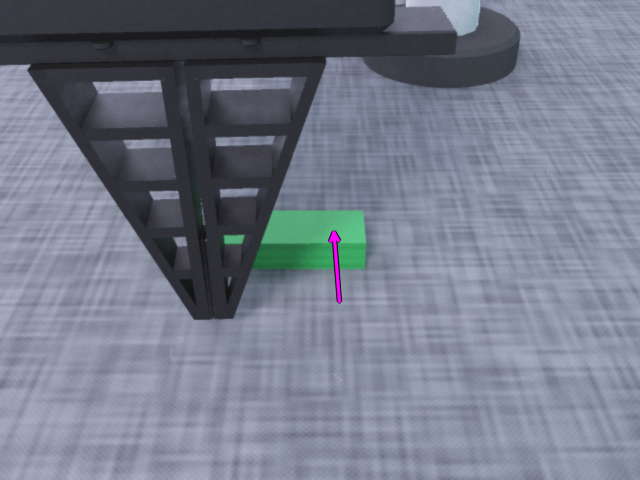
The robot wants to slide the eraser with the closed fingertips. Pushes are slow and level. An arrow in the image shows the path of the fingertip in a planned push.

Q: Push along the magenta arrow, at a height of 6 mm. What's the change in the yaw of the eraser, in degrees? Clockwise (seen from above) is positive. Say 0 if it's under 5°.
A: -34
